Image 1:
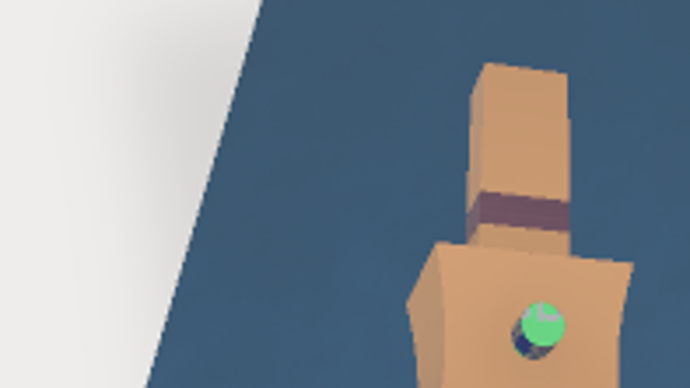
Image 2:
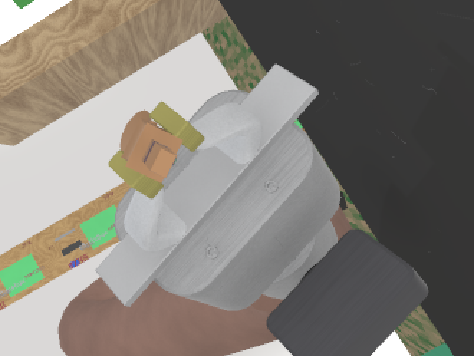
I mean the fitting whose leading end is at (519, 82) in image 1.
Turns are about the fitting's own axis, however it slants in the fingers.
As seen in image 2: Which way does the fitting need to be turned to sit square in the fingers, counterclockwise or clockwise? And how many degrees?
Clockwise, 14°

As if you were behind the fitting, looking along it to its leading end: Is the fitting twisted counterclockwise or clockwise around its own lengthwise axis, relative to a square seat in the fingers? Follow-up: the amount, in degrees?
Clockwise, 14°
